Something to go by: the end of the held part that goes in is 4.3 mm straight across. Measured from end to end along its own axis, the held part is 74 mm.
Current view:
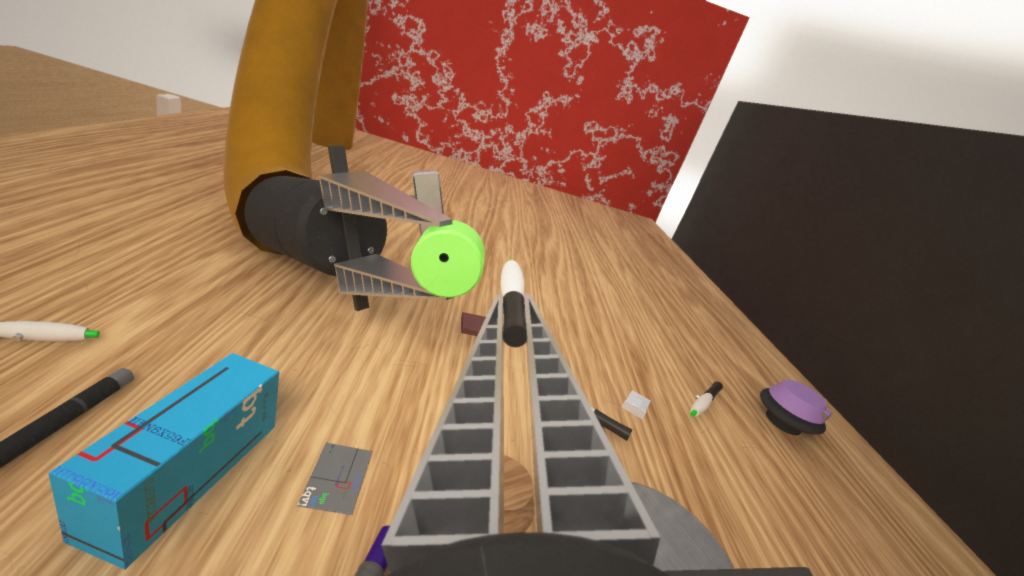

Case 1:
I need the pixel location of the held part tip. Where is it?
[511, 263]
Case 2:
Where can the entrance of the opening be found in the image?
[443, 257]
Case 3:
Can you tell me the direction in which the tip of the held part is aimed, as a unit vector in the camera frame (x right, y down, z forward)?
[-0.02, -0.42, 0.91]
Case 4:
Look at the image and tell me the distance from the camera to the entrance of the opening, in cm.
23.3 cm
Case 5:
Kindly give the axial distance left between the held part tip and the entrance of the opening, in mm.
0.2 mm
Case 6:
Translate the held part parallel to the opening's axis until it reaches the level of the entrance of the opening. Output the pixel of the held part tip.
[511, 263]
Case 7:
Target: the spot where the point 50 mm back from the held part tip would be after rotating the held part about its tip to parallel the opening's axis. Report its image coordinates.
[512, 303]
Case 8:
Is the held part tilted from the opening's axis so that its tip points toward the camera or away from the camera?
toward
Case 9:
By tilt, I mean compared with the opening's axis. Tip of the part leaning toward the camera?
Yes
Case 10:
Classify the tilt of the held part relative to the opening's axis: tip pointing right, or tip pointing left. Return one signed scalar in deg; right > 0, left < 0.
-1
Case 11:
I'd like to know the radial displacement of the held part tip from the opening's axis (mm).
35.1 mm
